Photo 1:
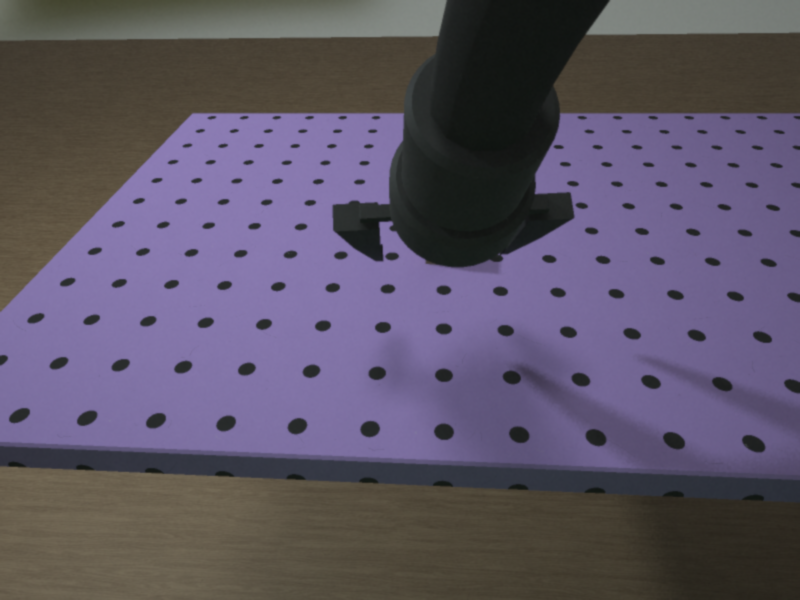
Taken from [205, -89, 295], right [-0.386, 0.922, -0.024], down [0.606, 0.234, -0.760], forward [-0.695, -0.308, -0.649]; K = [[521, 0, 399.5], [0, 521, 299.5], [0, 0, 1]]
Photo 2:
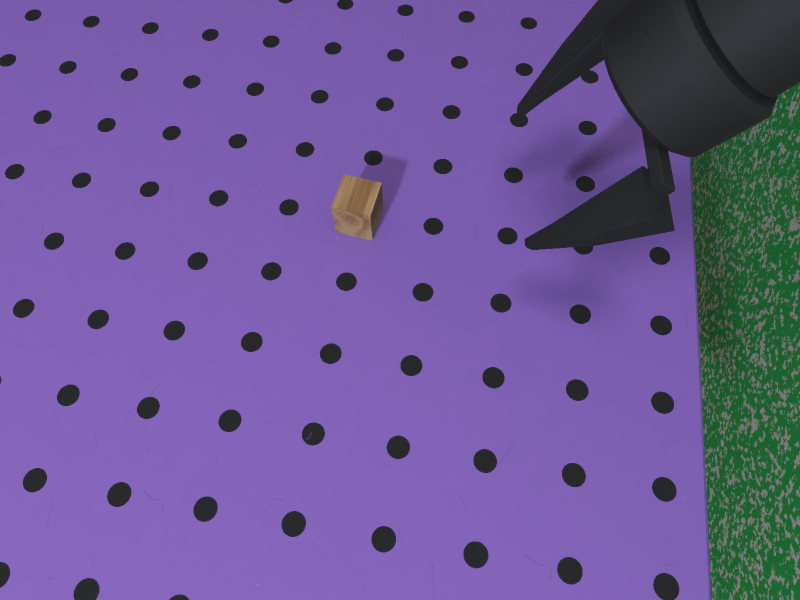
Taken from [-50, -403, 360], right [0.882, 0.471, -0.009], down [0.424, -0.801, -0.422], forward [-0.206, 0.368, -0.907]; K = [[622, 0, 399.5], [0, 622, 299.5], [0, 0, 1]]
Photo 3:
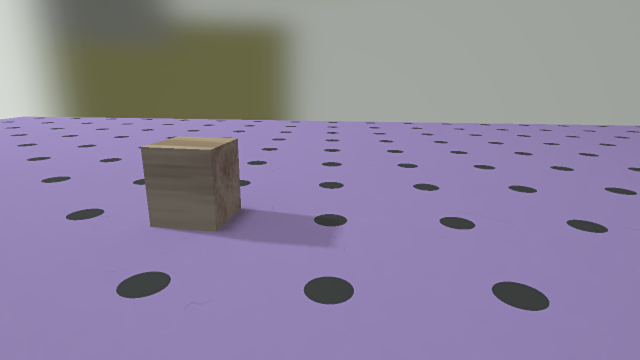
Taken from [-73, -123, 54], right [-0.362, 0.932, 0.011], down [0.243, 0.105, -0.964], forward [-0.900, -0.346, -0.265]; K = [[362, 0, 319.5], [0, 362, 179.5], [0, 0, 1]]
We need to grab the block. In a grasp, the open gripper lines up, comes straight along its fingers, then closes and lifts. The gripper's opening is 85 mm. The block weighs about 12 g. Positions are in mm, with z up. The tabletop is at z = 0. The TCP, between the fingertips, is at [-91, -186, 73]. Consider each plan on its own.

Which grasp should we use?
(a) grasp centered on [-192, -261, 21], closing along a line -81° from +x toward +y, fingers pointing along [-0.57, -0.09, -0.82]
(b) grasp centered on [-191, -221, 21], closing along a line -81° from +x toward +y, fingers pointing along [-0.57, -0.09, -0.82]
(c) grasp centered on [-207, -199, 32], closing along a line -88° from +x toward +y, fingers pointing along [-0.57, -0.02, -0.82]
(b)
